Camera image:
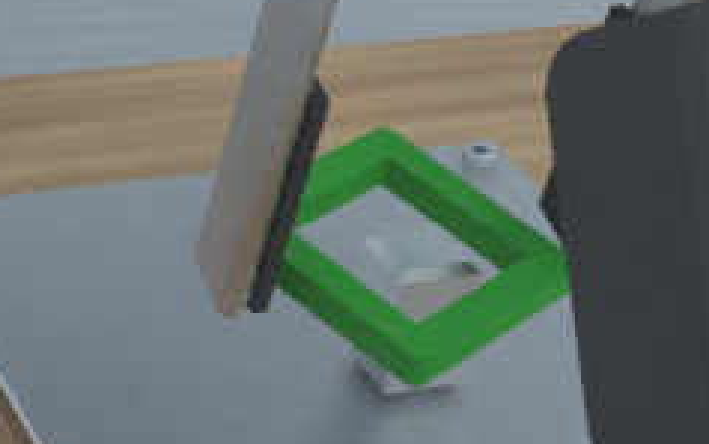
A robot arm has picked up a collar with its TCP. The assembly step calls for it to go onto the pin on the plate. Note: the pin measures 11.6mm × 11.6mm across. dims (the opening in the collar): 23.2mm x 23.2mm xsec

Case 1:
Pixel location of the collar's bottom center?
(393, 265)
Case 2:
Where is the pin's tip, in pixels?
(422, 248)
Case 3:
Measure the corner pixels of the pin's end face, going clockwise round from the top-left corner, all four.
(376, 235), (438, 227), (469, 261), (406, 269)
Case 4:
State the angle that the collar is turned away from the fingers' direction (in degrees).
7°
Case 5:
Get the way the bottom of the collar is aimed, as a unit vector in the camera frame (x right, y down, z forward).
[-0.26, 0.87, 0.42]
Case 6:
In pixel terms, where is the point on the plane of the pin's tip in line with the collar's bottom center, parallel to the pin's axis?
(389, 294)
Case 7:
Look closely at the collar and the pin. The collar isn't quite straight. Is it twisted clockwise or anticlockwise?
anticlockwise
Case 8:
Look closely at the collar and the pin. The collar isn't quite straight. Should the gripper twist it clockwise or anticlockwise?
clockwise
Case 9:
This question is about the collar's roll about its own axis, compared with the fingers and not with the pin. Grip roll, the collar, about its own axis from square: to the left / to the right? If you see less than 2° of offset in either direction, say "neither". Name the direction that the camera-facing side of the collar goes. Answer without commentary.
right
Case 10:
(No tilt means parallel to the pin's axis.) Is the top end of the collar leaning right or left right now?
Right
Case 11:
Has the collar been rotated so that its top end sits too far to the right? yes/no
yes
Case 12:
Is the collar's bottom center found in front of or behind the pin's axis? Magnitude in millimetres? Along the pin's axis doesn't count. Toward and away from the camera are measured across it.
in front, 13.0 mm
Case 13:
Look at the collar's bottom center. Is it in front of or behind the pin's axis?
in front
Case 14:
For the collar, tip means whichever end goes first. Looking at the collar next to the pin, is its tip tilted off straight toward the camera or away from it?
Its tip is tilted off away from the camera.
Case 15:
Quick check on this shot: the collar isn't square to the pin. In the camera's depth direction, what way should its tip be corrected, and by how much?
Toward the camera, 7°
